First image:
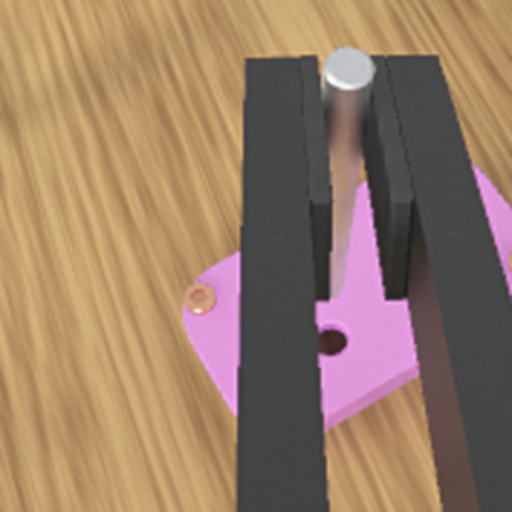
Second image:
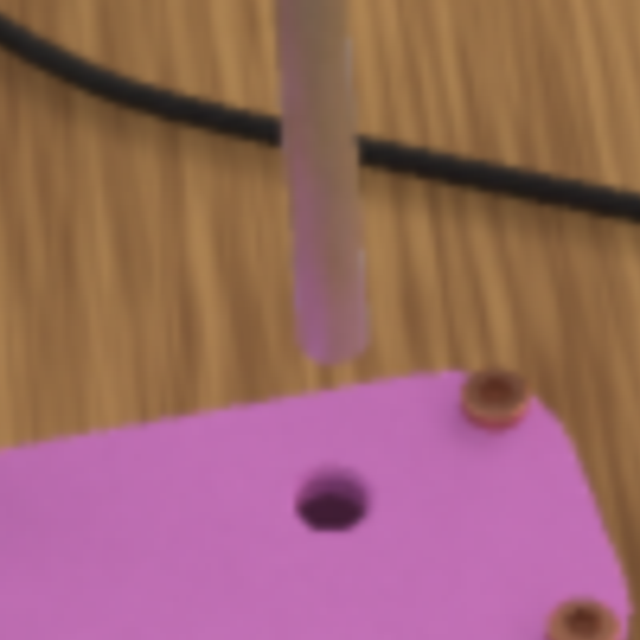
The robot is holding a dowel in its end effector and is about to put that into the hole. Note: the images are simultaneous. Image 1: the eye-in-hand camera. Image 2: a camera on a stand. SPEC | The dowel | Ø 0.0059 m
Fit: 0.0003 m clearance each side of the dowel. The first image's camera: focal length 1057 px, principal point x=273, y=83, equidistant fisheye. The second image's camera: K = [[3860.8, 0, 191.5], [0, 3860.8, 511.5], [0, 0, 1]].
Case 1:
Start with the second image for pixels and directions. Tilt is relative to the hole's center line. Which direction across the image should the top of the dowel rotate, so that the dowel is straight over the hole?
Right
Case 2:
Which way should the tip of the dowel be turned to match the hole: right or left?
Left
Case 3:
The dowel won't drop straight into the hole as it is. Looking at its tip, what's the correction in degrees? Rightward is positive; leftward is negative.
-4°
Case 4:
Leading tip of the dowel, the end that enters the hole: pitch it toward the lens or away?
Away
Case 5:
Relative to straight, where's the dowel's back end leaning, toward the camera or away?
It's leaning away from the camera.
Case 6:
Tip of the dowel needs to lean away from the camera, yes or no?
Yes
